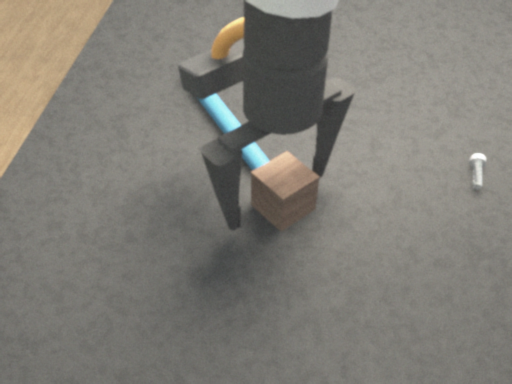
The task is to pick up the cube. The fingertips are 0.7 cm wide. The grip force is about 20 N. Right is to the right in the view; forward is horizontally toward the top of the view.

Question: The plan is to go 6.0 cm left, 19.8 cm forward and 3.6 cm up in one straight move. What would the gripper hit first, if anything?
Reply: Nothing
